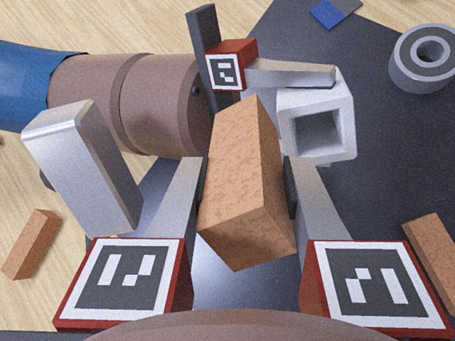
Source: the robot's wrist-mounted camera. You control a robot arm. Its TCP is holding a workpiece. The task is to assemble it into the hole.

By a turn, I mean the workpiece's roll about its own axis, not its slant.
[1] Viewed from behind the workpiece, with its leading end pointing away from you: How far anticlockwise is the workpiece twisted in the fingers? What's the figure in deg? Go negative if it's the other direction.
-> +28.9
